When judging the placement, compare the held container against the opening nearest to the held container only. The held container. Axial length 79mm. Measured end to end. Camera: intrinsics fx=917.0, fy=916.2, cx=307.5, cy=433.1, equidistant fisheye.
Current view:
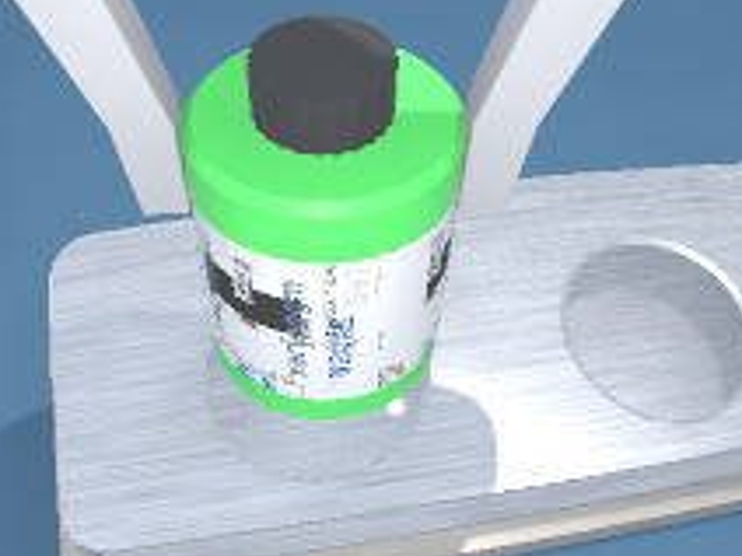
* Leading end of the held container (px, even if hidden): [325, 329]
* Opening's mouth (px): [314, 373]
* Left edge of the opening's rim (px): [205, 372]
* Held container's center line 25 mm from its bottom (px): [324, 260]
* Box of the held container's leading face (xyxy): [223, 253, 426, 416]
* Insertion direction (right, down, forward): [0.01, 0.40, 0.92]
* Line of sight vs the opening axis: 27°
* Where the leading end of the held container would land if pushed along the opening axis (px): [324, 379]
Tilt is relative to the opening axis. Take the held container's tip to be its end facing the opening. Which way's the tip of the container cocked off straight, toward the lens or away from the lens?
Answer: Toward
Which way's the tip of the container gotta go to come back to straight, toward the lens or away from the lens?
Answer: Away
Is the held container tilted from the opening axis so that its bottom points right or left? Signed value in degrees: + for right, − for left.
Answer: 1
